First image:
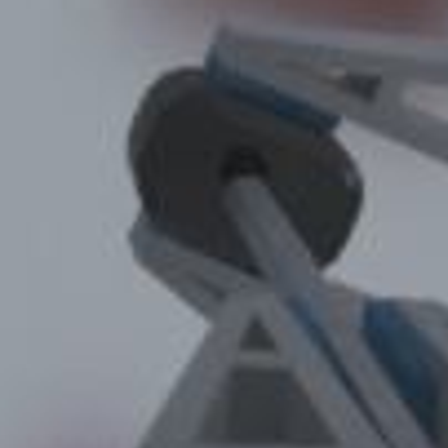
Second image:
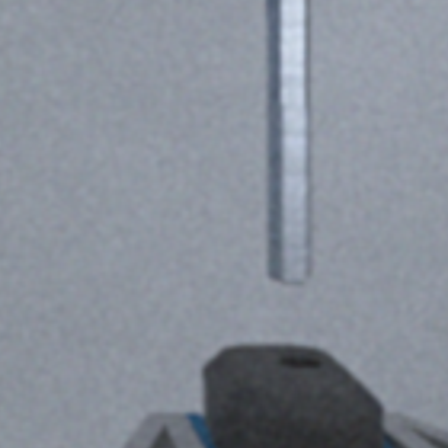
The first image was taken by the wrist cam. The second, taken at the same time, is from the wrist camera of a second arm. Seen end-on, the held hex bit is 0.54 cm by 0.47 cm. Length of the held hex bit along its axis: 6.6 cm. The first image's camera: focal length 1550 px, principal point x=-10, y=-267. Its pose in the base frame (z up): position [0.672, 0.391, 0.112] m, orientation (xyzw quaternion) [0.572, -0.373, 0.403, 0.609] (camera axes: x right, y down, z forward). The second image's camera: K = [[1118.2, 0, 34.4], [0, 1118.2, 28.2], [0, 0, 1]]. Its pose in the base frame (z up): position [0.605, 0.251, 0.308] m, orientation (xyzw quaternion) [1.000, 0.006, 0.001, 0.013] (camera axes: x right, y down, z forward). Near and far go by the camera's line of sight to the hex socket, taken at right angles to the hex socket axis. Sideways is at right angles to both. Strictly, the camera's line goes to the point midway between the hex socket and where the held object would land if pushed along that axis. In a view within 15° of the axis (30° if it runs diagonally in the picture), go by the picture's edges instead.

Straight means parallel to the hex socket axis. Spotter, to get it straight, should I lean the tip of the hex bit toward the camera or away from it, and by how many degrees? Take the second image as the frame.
Toward the camera, 3°

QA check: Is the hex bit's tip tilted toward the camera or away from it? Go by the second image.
The tip is tilted 3° away from the camera.

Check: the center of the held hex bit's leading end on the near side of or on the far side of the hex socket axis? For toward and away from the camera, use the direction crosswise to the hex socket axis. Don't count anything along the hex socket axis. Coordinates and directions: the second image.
Far side

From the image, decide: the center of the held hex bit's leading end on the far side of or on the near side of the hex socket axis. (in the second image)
Far side
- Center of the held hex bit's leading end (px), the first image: x=246, y=196
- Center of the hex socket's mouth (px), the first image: x=243, y=169
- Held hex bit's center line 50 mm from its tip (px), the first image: x=364, y=392
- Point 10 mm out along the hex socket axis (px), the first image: x=257, y=193
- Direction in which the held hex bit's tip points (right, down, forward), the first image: [-0.03, -0.03, 1.00]
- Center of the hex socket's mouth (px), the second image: x=299, y=362
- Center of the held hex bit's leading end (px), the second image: x=289, y=279
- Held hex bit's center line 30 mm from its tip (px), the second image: x=288, y=34
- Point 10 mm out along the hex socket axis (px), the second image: x=298, y=279
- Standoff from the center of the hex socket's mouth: 9.8 mm
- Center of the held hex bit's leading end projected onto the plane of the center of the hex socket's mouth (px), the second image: x=290, y=360
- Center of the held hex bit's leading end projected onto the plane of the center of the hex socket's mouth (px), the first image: x=233, y=171

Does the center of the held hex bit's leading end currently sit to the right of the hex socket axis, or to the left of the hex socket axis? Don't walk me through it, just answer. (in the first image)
Left

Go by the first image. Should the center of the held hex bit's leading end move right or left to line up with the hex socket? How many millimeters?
Right, 1.3 mm

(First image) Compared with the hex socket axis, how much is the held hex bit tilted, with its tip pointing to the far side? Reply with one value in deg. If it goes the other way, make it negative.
-2

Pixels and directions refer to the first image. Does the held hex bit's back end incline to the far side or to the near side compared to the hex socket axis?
Far side
